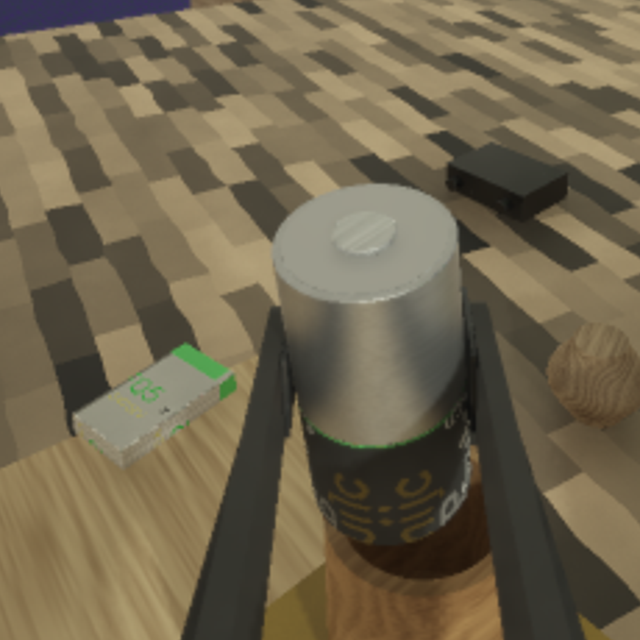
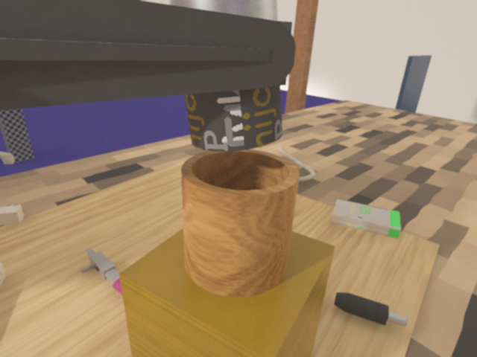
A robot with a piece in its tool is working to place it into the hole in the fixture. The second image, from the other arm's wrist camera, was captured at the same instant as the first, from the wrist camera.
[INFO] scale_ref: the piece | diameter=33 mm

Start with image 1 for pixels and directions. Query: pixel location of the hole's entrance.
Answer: (422, 506)
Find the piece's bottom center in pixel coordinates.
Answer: (392, 471)
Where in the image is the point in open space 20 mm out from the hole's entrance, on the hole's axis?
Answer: (423, 430)
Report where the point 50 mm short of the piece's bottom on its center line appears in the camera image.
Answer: (370, 284)
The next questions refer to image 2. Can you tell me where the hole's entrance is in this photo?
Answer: (240, 168)
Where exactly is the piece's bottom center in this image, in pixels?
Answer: (237, 137)
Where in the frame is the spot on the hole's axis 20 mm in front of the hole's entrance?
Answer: (243, 112)
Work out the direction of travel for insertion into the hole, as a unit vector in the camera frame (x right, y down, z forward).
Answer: [-0.04, 0.91, 0.42]
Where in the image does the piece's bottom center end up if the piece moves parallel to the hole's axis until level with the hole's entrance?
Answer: (236, 161)
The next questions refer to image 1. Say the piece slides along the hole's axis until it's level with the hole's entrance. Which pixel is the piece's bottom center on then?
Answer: (392, 506)
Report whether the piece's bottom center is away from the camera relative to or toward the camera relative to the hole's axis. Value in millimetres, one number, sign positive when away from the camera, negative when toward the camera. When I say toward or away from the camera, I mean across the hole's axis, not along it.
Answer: 0
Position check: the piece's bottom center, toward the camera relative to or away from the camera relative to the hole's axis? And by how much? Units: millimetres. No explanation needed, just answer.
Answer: 0 mm
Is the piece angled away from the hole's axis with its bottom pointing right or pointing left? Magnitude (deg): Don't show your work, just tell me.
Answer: Right, 4 degrees
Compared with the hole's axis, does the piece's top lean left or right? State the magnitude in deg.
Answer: Left, 4 degrees
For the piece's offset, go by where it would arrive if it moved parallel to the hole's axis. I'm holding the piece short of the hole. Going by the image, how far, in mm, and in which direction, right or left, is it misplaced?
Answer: 6 mm, left
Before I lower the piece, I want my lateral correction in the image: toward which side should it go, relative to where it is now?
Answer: The right.
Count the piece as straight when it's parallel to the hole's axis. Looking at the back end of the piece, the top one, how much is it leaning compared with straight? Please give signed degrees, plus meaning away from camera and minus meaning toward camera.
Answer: -7°
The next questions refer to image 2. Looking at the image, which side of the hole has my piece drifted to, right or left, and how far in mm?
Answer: Left, 2 mm
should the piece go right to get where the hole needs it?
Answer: yes
